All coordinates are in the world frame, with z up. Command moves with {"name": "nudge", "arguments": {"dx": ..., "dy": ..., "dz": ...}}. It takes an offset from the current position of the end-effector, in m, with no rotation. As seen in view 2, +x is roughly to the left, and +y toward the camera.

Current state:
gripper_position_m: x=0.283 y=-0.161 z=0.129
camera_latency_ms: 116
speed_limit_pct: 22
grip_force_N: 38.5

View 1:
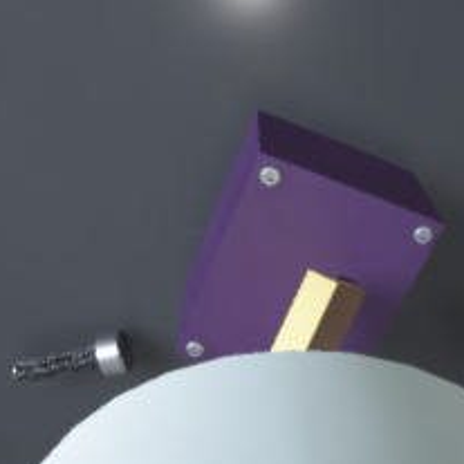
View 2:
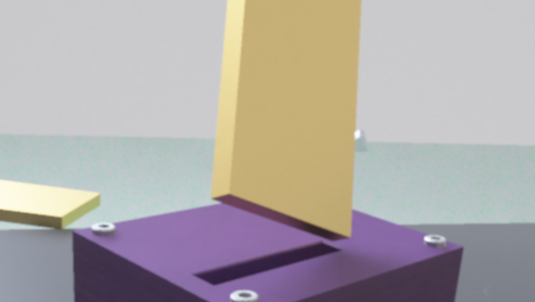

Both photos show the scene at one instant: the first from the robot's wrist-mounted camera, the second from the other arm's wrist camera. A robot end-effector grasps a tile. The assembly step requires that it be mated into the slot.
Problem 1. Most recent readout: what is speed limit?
22%
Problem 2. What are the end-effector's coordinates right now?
x=0.283 y=-0.161 z=0.129
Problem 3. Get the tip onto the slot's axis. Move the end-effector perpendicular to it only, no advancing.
{"name": "nudge", "arguments": {"dx": 0.002, "dy": 0.001, "dz": 0.000}}
